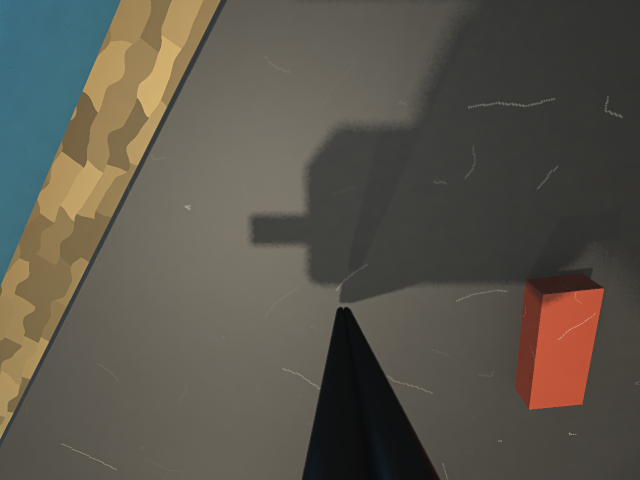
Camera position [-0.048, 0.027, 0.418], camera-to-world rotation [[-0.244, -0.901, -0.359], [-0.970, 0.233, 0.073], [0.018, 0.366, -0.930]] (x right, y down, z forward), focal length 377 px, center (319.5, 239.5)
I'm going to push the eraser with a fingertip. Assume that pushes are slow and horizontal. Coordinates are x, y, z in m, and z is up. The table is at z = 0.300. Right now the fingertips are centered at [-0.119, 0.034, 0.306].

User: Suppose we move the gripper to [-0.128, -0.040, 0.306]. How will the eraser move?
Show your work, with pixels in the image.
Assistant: The push goes from [343, 311] to [562, 285].
In the image, it goes mostly right.
The center of mass is at [554, 343].
The push's line passes above the center of mass.
Pushing right, above the center of mass, turns it clockwise.
Answer: It slides, and turns clockwise by about 20° (seen from above).
